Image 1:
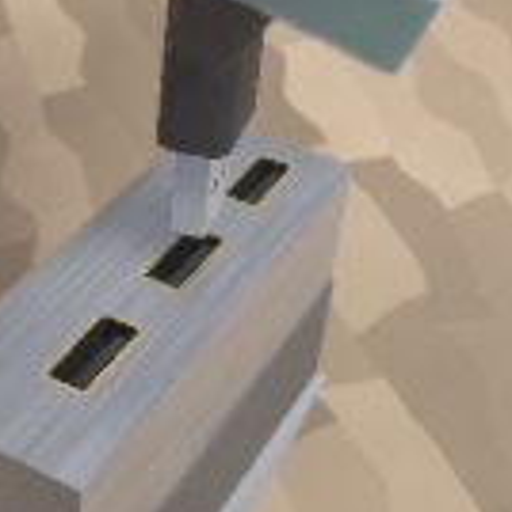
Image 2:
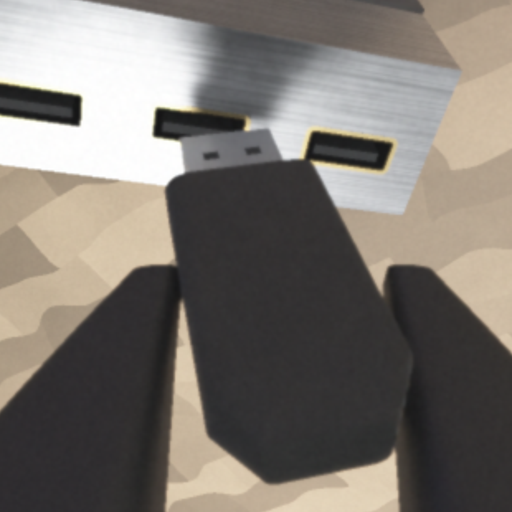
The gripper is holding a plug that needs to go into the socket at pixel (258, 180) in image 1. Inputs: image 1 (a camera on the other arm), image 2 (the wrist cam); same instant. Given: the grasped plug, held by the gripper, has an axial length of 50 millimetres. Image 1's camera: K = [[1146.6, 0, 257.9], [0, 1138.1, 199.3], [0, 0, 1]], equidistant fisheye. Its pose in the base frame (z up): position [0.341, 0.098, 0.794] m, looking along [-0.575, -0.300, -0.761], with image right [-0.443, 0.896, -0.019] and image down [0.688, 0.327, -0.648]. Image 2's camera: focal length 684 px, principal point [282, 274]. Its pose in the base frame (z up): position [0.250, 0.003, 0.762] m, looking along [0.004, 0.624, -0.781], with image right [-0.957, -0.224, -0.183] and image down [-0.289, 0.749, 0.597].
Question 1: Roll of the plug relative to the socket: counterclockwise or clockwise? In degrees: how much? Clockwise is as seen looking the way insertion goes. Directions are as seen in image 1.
Counterclockwise, 13°

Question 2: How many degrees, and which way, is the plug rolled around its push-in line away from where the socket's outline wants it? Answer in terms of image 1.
13° counterclockwise.

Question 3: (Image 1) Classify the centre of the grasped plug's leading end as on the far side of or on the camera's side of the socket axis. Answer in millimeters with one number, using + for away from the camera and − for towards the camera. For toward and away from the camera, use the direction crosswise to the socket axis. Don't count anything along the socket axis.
-16.6

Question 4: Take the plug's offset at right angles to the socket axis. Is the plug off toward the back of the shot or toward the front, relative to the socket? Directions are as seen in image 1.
Toward the front

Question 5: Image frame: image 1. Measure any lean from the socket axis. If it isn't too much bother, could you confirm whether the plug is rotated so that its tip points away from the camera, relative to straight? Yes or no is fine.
No

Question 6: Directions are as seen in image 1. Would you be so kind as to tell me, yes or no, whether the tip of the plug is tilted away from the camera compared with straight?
No
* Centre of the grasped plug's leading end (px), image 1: [198, 214]
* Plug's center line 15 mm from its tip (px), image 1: [209, 106]
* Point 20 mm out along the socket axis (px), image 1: [275, 55]
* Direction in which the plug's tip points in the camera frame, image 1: [-0.11, 0.88, 0.45]
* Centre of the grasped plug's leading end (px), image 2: [225, 147]
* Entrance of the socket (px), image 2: [348, 150]
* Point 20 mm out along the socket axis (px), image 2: [378, 236]
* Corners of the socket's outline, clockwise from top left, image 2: [311, 129], [394, 142], [383, 171], [302, 159]
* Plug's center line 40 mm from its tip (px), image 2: [299, 365]
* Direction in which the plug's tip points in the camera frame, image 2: [-0.23, -0.62, 0.75]
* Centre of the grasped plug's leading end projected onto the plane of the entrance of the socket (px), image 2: [224, 130]
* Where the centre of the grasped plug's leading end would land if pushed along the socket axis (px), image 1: [195, 242]
